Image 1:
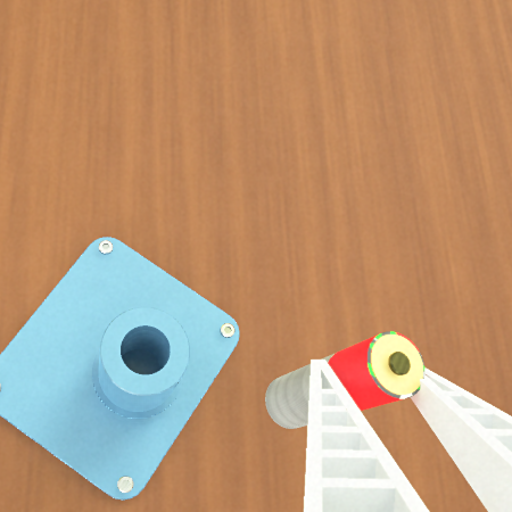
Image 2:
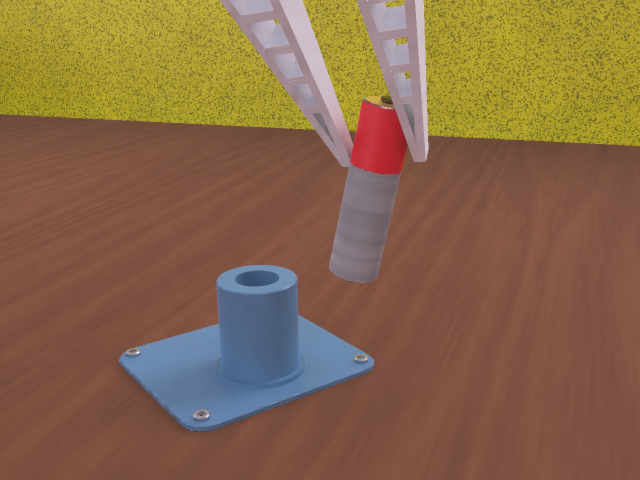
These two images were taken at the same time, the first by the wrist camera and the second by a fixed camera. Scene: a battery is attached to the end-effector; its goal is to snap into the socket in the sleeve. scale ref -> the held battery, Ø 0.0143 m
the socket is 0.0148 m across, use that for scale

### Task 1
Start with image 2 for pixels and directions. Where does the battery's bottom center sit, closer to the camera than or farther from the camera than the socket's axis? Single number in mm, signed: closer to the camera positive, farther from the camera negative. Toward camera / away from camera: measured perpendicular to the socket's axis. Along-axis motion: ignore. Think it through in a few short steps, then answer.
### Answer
Image 2: bottom at (353, 272), socket at (257, 278)
Image 1: bottom at (288, 402), socket at (145, 349)
Let g be the gap along the axis, d the offset away from image 2's camera, and s the offset to the right in image 2
s ≈ 29.5 mm
In image 2 it looks 0.4 mm out along the axis: 0.93 g + 0.35 d - 0.02 s = 0.4
In image 1 it looks -1.2 mm out along the axis: 0.24 g + 0.75 d + 0.62 s = -1.2
Solving: g = 12.3 mm, d = -29.9 mm
Answer: 29.9

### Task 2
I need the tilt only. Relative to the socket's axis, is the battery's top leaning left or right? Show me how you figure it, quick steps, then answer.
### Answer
Bottom at (353, 272)
50 mm back along its center line: (389, 102)
If it were straight, that would be at (353, 97)
The difference has a component of 35.3 px right
At about 3.75 px/mm, that's 35.3 / 3.75 = 9.4 mm
Its top leans asin(9.4 / 50) = 11° that way, so its bottom points left
Answer: right

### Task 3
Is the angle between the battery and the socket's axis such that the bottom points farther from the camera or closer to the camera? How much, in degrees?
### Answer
farther, 4°

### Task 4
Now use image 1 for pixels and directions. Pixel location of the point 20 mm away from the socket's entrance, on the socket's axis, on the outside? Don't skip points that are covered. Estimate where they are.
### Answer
(151, 332)

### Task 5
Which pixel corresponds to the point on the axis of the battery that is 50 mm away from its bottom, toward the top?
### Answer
(397, 364)

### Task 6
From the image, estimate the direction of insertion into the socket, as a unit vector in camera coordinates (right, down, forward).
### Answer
[-0.13, 0.38, 0.91]

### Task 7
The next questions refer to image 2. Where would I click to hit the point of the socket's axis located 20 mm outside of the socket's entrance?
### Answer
(254, 220)

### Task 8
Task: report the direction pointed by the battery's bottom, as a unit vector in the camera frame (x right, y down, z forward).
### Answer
[-0.18, 0.92, 0.36]

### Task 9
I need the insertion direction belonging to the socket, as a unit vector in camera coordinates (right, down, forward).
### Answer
[0.01, 0.95, 0.30]

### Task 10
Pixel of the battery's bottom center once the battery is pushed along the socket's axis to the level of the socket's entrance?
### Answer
(353, 312)

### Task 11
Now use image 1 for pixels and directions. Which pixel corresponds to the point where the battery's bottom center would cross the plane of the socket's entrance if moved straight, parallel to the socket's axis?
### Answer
(276, 409)
